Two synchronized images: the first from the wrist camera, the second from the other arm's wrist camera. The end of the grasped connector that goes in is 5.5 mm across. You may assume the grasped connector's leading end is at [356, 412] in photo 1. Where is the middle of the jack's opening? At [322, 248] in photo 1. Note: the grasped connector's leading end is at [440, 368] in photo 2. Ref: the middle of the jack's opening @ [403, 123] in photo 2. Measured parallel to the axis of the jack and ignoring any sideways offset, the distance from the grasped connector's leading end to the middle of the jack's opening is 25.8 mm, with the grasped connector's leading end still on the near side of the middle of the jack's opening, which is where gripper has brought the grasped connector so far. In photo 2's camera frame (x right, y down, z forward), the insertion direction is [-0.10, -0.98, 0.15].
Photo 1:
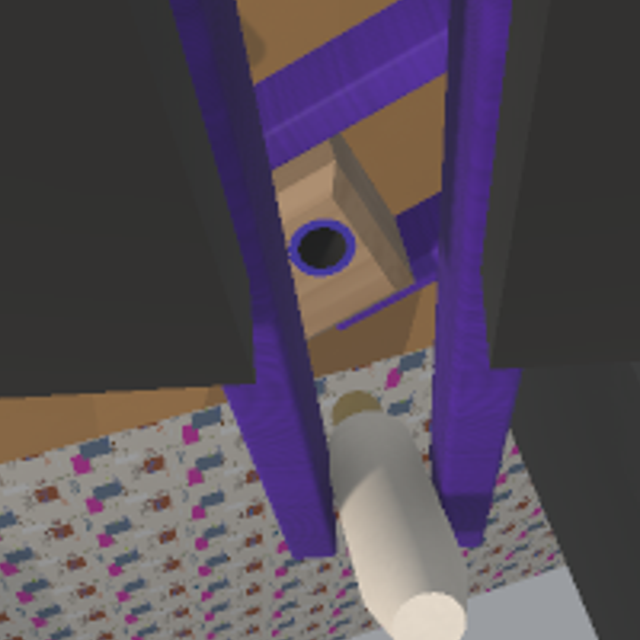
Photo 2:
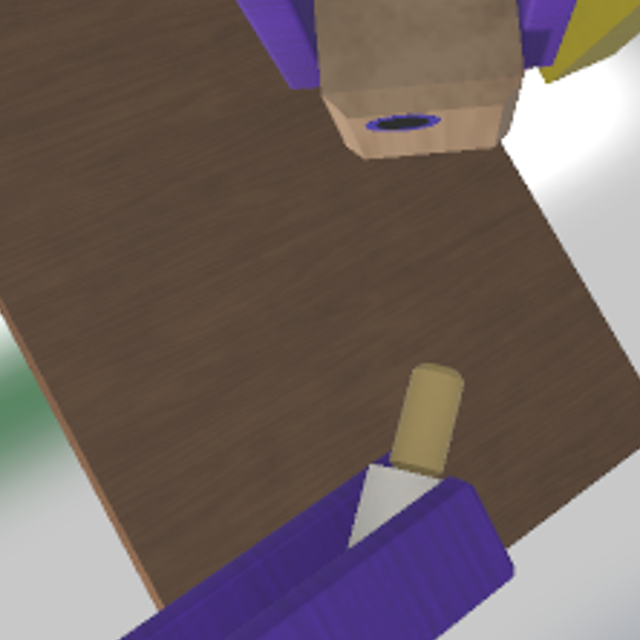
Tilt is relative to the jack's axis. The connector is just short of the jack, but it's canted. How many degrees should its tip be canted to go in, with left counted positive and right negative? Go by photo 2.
+19°
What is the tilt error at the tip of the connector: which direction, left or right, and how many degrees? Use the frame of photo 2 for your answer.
Right, 19°
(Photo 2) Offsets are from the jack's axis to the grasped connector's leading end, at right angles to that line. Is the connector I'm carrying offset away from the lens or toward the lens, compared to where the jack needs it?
It's offset away from the lens.
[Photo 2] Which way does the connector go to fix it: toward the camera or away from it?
Toward the camera, 1.6 mm.
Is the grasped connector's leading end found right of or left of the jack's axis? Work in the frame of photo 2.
right
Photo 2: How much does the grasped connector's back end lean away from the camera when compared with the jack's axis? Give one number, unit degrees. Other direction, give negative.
-8
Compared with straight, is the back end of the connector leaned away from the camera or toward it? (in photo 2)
Toward the camera
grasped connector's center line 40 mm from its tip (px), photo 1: [420, 598]
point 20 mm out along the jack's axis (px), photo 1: [352, 360]
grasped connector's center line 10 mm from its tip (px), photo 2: [416, 465]
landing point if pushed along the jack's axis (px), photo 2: [417, 124]
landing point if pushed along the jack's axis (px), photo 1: [317, 263]
